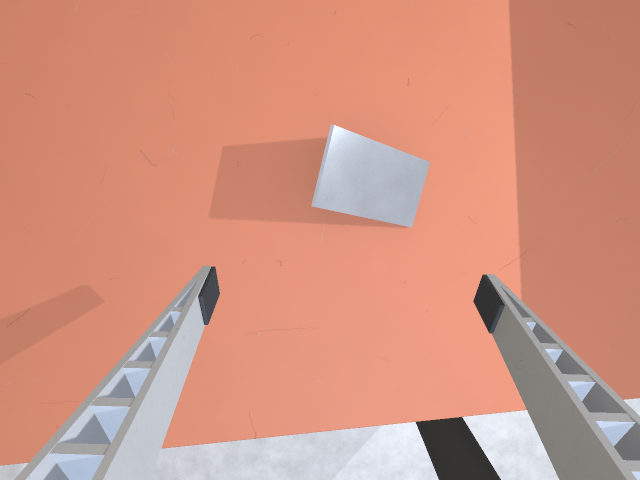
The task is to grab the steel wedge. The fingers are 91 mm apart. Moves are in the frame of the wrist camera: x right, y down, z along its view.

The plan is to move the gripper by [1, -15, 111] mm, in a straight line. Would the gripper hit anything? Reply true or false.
false
